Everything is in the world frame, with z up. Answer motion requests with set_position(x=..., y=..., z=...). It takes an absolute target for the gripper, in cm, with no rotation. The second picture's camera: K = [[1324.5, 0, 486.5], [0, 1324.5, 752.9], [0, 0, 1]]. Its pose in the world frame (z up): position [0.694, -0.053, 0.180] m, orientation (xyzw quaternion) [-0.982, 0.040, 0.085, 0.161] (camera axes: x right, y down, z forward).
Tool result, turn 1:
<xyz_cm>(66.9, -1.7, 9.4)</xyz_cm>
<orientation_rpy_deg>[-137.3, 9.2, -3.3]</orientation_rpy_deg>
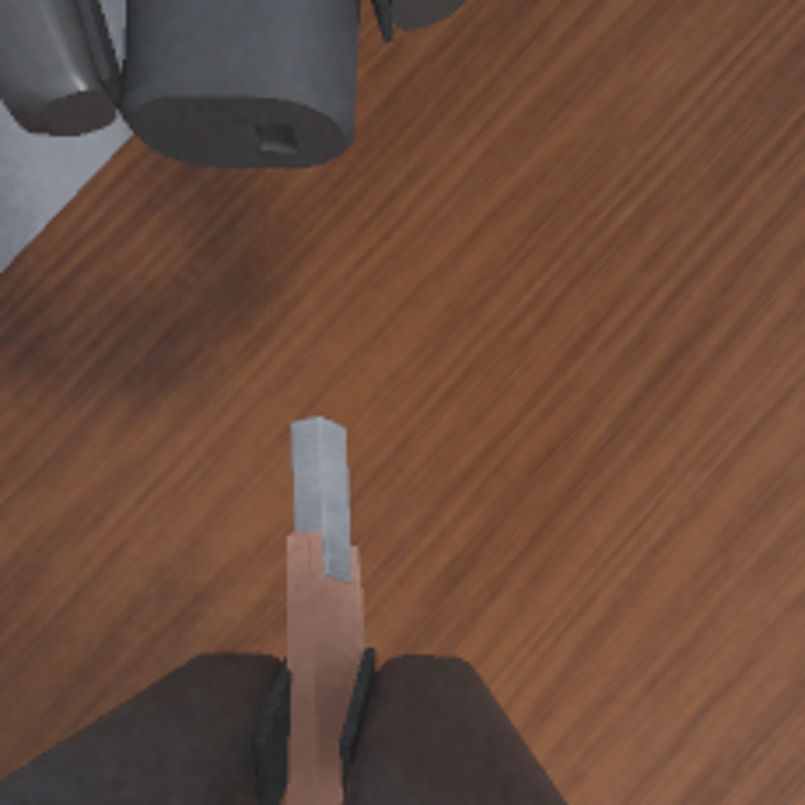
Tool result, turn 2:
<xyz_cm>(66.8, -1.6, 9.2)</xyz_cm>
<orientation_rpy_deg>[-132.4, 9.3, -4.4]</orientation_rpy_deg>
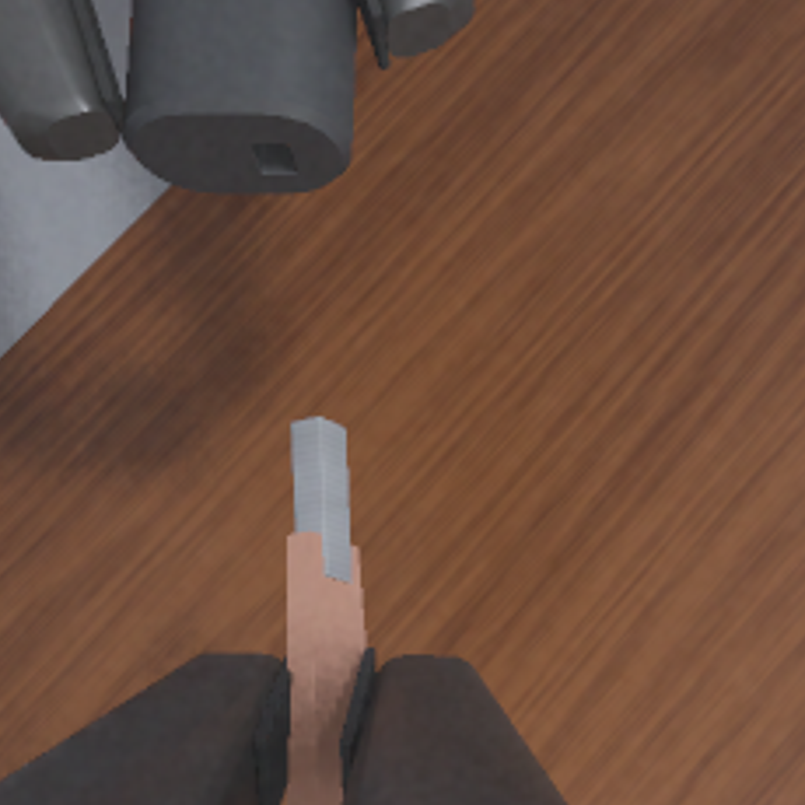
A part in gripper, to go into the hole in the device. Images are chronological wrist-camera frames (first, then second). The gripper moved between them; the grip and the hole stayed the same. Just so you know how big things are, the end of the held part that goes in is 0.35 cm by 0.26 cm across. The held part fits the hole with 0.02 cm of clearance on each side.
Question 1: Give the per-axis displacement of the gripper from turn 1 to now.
(-0.1, 0.1, -0.2)
